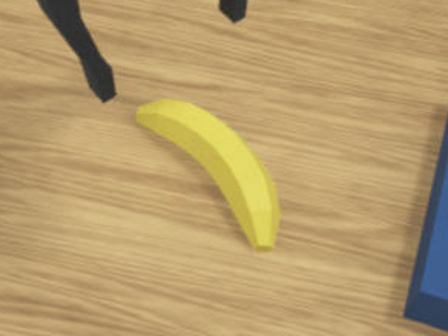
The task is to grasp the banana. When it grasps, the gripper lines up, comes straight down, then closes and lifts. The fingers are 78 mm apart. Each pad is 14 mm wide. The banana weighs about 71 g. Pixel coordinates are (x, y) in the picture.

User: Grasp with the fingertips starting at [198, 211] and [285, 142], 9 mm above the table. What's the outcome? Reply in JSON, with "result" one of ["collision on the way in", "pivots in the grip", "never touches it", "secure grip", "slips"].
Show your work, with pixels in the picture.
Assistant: Way in: clear.
The fingers overlap it by 20 mm from their tips.
Width at the pads: 35 mm
Once gripped, the pads press on it about 10° from head-on.
Weight: about 71 g
Center of mass: [217, 157], 19 mm horizontally from the middle of where it's gripped
The pads can hold that.
Answer: {"result": "secure grip"}
